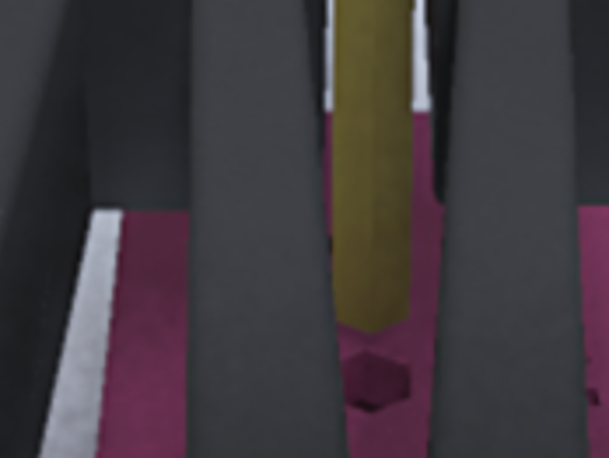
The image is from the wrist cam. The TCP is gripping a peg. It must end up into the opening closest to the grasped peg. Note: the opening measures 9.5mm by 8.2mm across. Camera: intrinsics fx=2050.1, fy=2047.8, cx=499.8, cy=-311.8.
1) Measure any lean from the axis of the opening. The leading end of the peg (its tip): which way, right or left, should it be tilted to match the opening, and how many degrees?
Left, 2°
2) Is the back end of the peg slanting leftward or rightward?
It slants leftward.
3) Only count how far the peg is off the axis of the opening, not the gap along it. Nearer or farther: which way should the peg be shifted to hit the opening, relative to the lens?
Nearer
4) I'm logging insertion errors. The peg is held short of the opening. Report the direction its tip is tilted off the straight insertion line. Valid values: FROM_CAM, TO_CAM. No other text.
FROM_CAM
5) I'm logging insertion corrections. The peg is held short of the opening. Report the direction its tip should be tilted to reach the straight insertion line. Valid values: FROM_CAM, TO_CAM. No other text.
TO_CAM
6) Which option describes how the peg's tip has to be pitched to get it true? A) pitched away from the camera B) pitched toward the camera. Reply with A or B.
B
